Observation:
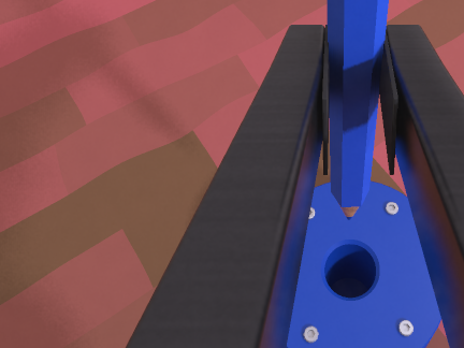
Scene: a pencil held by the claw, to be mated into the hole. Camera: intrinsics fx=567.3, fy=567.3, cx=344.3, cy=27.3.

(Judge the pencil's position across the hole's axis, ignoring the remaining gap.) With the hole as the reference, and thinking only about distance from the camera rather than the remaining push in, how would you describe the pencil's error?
Further from the camera than the target
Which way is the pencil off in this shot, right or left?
It's off to the left.
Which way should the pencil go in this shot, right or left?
It should go right.
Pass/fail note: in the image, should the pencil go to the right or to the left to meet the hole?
To the right
